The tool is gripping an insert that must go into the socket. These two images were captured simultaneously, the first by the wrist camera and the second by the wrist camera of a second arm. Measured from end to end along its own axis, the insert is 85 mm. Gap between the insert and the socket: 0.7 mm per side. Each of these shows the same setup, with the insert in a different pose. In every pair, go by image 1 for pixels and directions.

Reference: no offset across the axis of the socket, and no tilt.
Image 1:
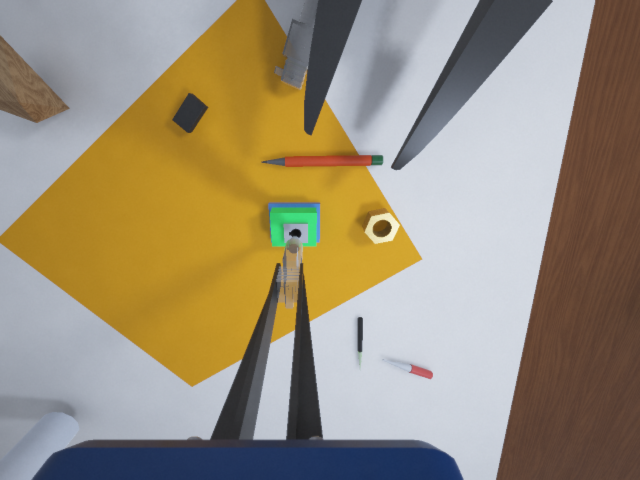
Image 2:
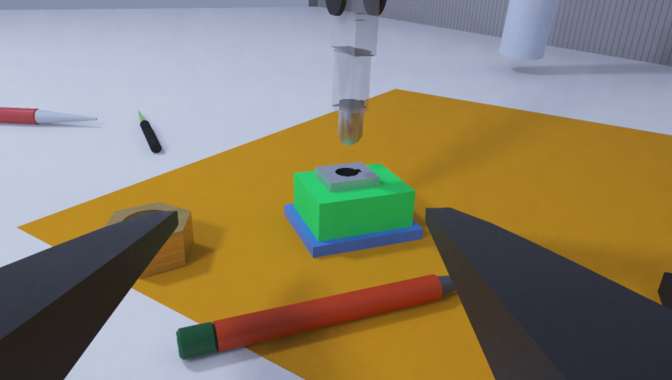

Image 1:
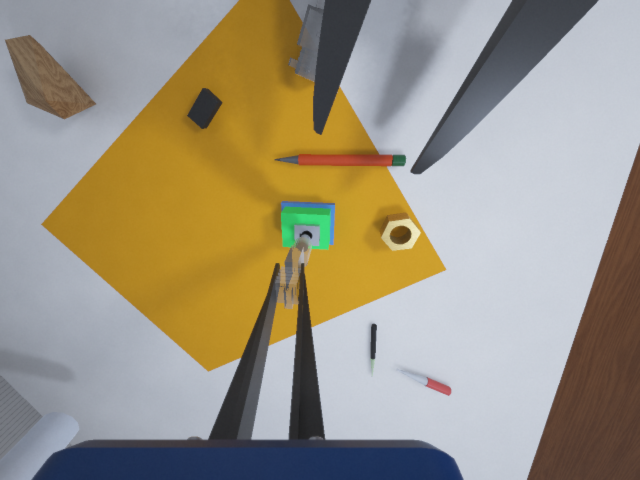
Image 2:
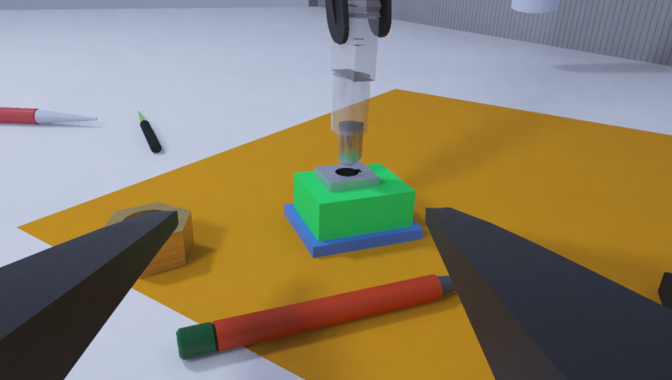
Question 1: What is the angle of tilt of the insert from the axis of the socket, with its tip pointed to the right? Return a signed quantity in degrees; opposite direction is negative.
0

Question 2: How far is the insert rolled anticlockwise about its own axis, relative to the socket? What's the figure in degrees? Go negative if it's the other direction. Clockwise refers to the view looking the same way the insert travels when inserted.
0

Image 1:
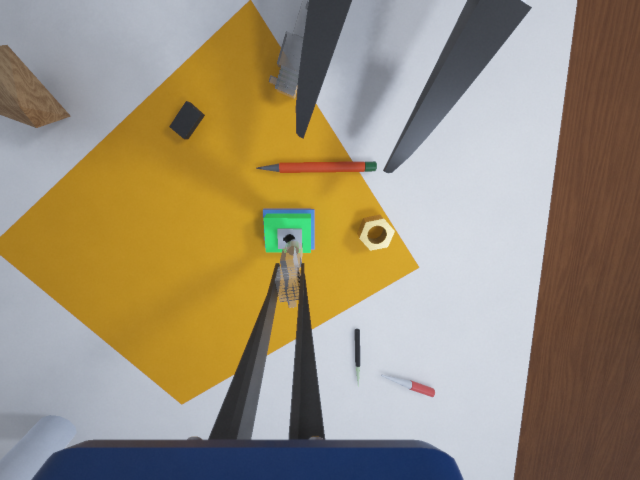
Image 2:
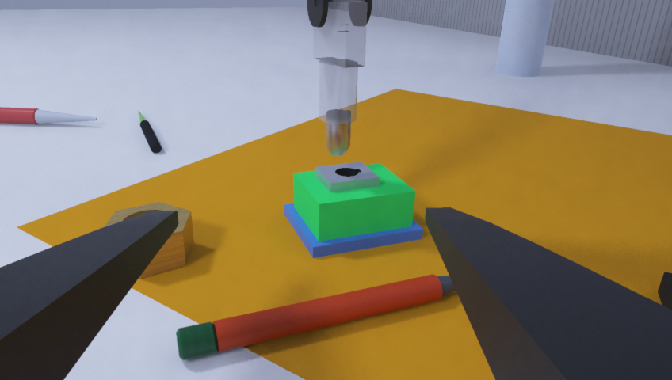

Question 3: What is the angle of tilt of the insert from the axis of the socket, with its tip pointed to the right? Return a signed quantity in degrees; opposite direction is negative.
-1

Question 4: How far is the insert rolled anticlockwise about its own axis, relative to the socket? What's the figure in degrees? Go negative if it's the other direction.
9

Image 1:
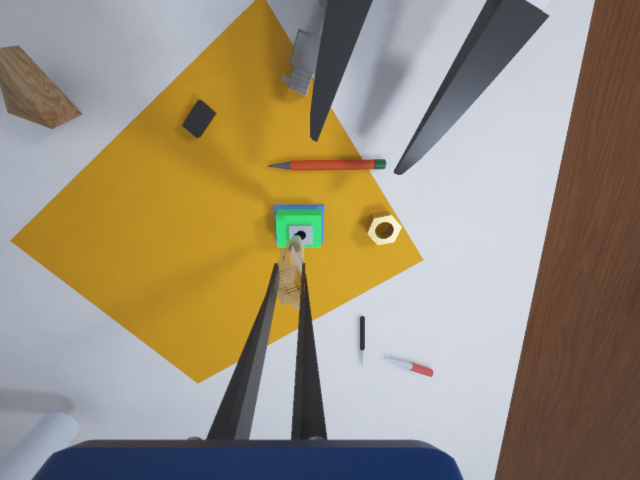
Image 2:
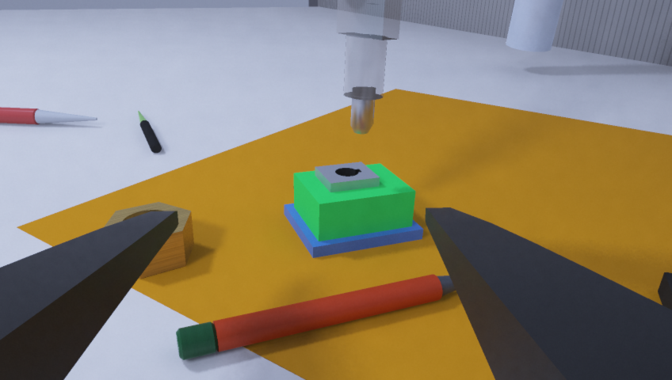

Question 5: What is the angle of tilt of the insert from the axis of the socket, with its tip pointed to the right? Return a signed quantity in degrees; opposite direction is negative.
1

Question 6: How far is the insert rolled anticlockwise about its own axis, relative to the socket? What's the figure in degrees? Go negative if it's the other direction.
20

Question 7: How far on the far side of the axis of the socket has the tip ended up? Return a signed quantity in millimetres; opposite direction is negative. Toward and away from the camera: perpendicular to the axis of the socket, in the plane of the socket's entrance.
-5.8

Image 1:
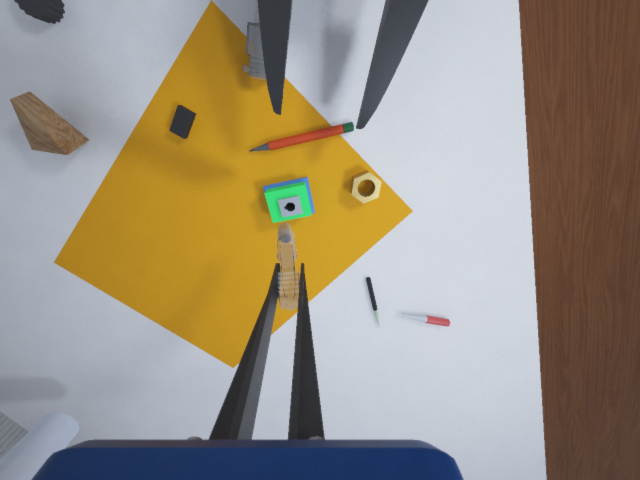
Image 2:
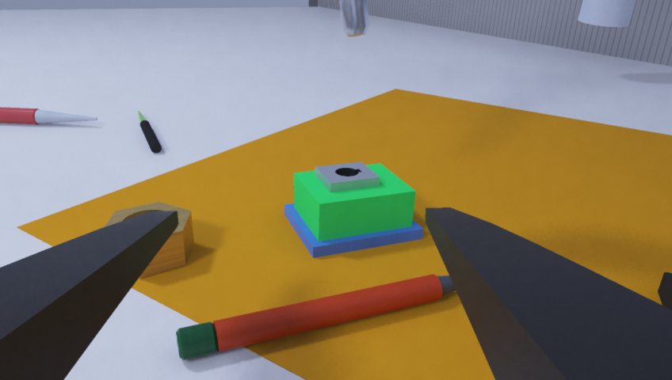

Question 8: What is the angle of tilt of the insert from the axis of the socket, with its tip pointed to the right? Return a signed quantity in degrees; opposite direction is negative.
-11

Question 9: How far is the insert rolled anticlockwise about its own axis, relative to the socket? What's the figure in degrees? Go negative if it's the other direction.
-12

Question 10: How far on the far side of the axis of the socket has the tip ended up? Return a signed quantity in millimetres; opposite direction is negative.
-1.9
